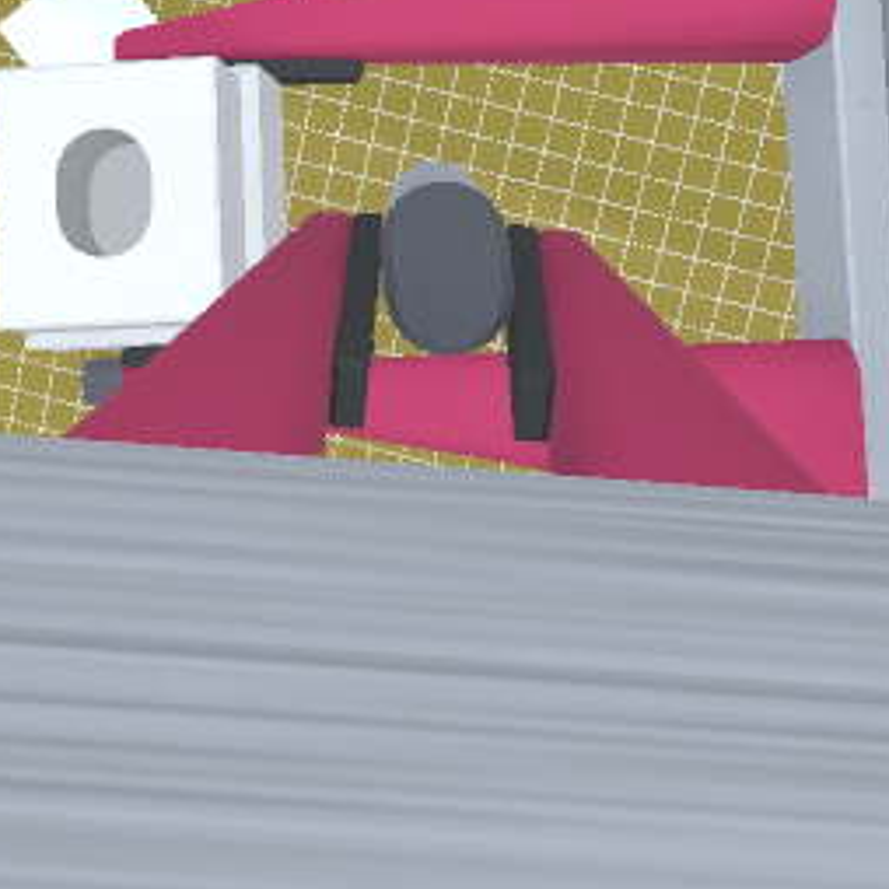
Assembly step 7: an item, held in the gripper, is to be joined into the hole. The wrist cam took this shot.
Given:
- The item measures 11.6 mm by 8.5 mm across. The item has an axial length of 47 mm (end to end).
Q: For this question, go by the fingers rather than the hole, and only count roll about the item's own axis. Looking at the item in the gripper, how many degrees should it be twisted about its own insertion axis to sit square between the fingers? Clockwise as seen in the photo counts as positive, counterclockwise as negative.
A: 11°
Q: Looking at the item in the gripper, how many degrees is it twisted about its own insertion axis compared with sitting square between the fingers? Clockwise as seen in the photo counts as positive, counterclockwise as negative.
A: -11°
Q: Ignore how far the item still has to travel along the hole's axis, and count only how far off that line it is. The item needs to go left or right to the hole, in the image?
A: Left
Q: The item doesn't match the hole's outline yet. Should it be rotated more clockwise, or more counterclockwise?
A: It should be rotated more clockwise.
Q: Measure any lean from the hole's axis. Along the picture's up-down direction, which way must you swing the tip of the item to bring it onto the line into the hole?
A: Downward
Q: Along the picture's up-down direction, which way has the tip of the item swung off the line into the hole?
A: Upward
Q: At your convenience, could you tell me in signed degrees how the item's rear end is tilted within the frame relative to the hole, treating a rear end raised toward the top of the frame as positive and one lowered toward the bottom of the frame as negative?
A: -9°
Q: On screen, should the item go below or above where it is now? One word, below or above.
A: above
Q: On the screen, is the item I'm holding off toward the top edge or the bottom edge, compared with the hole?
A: bottom
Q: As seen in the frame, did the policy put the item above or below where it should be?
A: Below
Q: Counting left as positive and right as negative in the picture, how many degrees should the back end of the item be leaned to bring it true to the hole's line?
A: 6°
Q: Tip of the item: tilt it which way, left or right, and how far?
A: 6° to the right
